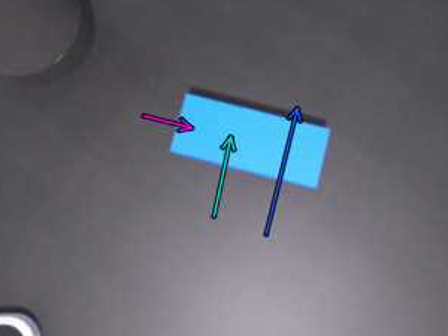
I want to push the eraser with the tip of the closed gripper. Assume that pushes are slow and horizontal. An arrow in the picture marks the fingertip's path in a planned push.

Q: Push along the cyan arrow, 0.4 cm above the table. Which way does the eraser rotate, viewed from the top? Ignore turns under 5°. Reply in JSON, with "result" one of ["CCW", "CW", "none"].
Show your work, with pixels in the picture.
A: The push goes from [214, 216] to [230, 137].
In the picture, it goes mostly up.
The center of mass is at [250, 142].
The push's line passes left of the center of mass.
Pushing up, left of the center of mass, turns it clockwise.
Answer: {"result": "CW"}
